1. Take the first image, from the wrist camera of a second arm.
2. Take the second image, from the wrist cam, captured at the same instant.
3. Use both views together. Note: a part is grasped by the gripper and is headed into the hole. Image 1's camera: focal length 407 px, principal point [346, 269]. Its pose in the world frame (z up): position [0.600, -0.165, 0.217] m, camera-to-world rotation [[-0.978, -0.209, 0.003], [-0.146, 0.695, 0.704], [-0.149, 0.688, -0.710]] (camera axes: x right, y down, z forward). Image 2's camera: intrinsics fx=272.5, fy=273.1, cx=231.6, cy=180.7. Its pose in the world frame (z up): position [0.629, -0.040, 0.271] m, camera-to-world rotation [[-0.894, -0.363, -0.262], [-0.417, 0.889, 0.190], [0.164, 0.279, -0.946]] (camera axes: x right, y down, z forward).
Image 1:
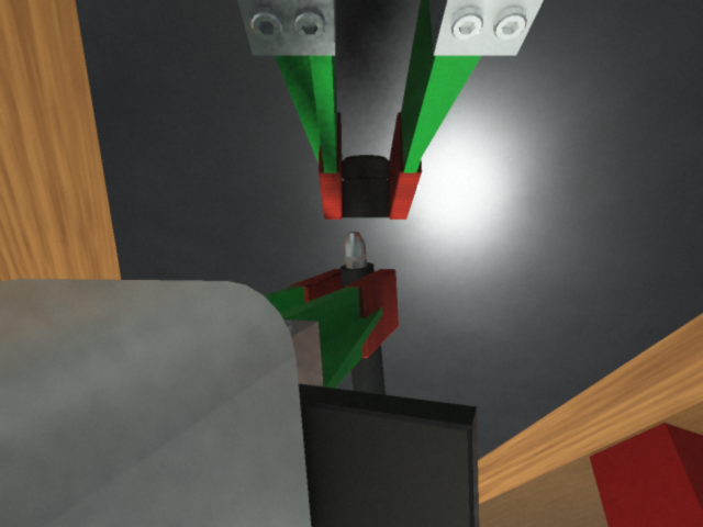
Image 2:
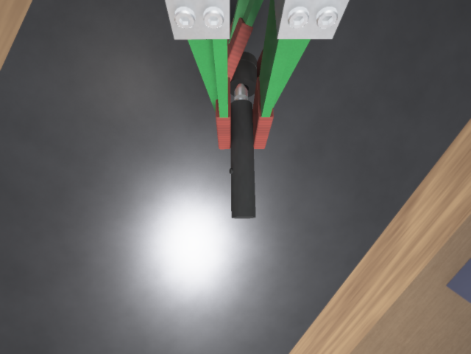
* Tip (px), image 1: [353, 232]
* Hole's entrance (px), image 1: [365, 217]
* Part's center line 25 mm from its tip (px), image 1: [359, 292]
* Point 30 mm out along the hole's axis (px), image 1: [364, 289]
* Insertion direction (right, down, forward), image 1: [0.00, -0.99, -0.12]
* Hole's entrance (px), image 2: [242, 88]
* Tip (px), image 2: [240, 85]
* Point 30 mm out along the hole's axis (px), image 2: [241, 127]
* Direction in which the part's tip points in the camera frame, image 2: [-0.01, -0.97, 0.23]
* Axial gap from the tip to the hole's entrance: 0.58 cm
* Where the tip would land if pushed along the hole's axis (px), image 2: [241, 78]
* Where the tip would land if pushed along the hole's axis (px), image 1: [353, 217]
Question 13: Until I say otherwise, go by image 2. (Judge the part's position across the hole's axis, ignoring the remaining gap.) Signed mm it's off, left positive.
1.0 mm
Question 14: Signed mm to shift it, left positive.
-1.0 mm
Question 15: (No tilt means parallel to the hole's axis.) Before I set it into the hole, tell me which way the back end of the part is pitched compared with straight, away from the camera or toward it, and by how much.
Away from the camera by 8.1°
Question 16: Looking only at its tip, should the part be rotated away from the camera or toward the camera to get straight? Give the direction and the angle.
Away from the camera, 8.1°
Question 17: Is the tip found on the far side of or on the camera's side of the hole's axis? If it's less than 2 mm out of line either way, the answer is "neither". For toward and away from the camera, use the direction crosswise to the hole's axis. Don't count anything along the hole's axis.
Camera's side
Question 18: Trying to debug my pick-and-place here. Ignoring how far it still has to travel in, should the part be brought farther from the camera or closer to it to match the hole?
Farther
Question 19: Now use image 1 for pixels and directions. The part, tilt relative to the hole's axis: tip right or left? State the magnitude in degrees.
5.7° left
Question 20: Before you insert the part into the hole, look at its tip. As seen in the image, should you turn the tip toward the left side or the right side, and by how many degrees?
The right side, 5.7 degrees
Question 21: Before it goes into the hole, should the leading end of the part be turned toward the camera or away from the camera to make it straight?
away
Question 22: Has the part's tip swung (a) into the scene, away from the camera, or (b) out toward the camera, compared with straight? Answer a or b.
b
